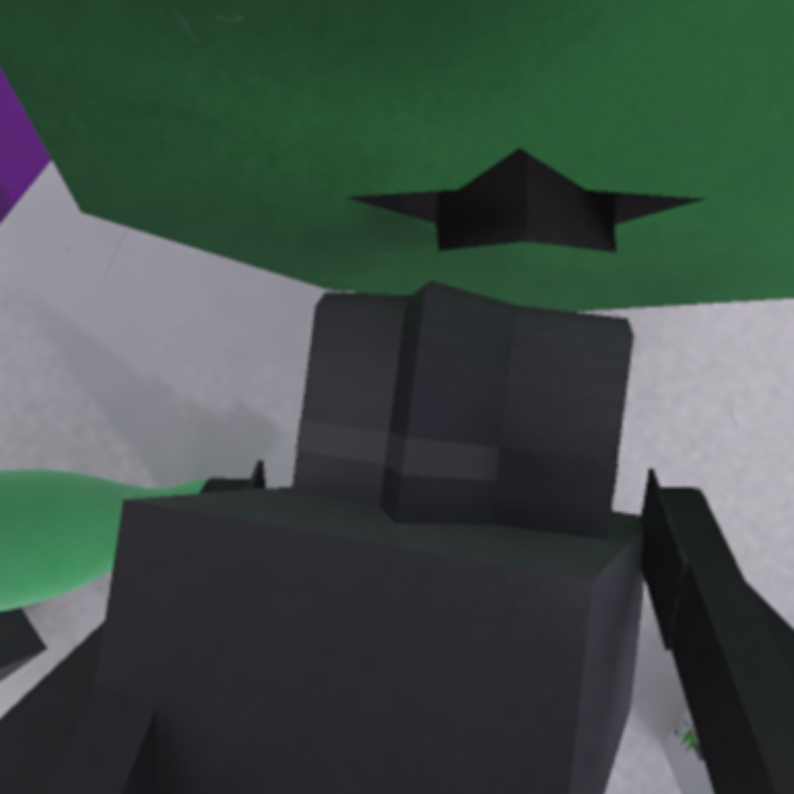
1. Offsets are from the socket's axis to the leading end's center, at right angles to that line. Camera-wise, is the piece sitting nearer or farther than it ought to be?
nearer
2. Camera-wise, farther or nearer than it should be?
Nearer
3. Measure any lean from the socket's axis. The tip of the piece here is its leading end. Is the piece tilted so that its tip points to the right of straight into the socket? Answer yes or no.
yes
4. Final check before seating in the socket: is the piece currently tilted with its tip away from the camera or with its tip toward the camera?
It is tilted with its tip 2° toward the camera.
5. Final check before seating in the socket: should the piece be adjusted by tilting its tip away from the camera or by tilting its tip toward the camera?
It should be adjusted by tilting its tip 2° away from the camera.
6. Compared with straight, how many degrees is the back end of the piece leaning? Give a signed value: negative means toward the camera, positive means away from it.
+2°
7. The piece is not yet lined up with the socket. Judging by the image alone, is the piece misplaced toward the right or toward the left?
Toward the left
